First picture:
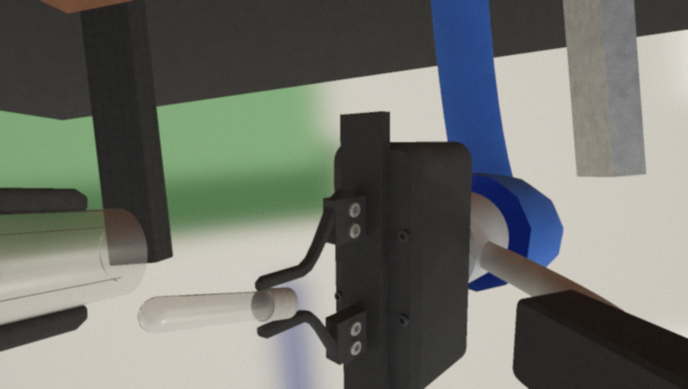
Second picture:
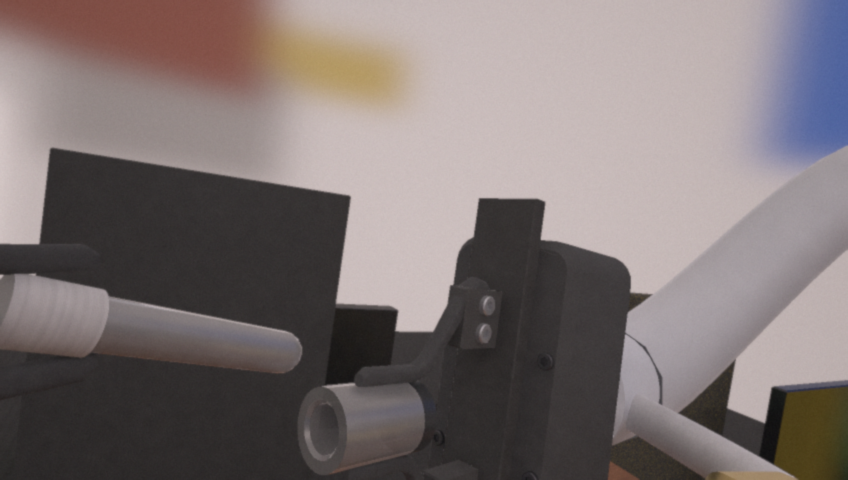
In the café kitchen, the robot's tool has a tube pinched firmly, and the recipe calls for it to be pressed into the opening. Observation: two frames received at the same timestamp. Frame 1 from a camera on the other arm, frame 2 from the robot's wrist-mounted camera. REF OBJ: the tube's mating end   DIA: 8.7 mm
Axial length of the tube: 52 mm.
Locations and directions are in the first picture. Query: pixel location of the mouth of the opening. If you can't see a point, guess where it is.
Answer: (118, 251)
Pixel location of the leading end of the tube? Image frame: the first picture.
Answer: (140, 316)
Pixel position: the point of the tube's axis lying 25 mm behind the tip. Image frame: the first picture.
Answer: (224, 308)
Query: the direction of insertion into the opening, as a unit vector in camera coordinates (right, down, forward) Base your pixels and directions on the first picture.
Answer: [-0.46, 0.00, -0.89]
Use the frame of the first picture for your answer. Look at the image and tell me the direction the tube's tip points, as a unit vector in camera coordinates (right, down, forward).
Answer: [-0.53, -0.17, -0.83]
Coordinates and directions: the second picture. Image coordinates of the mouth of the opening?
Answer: (320, 429)
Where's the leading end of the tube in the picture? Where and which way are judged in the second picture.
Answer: (296, 354)
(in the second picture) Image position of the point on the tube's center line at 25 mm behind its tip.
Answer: (187, 337)
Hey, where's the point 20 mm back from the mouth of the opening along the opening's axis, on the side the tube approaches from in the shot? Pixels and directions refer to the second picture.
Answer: (234, 444)
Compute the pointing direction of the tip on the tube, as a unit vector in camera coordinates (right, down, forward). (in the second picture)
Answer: [0.57, 0.30, 0.76]
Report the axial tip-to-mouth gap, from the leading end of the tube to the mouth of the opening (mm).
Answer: 7 mm
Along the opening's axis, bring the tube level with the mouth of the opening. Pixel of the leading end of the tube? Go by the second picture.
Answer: (323, 353)
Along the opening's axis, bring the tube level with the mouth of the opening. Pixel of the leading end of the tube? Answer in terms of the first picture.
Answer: (109, 325)
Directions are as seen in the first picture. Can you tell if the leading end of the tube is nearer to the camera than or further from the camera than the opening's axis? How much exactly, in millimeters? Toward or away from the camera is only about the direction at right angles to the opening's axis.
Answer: further, 7 mm
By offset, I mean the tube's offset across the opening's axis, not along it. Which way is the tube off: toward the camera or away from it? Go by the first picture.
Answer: Away from the camera, 7 mm.
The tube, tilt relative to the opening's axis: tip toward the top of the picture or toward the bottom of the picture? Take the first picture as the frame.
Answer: up
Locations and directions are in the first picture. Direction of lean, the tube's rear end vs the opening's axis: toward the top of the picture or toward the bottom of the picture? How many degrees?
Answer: down, 10.8°
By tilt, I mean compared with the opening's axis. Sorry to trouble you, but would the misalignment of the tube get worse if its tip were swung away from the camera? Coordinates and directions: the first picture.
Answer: Yes
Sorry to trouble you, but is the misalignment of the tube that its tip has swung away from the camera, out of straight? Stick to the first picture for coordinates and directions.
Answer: Yes
